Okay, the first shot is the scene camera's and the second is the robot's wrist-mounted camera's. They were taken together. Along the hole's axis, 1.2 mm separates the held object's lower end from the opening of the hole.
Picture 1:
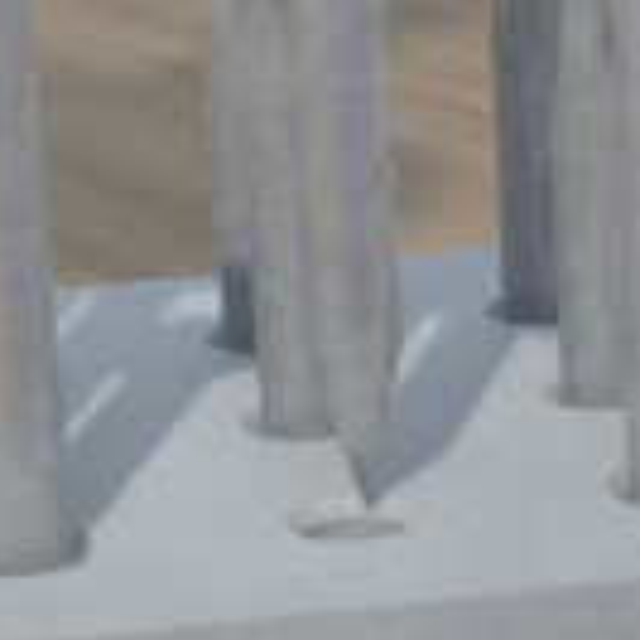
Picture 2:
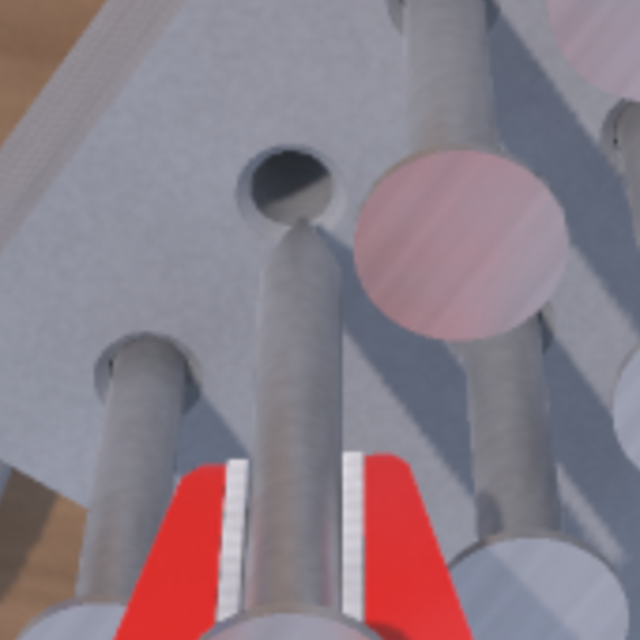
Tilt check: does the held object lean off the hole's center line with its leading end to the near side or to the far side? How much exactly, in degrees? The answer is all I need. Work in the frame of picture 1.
0°

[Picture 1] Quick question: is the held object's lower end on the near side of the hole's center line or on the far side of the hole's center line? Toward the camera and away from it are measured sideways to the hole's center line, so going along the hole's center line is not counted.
far side

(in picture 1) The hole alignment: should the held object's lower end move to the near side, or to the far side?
near side
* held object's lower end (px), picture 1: [362, 487]
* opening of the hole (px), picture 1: [354, 517]
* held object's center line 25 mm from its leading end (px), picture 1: [335, 50]
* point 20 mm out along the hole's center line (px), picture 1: [334, 170]
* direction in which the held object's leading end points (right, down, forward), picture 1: [0.06, 0.94, 0.34]
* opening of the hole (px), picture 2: [291, 194]
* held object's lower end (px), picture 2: [302, 221]
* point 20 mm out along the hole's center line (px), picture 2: [284, 334]
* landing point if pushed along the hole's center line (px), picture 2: [302, 213]
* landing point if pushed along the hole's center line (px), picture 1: [363, 507]
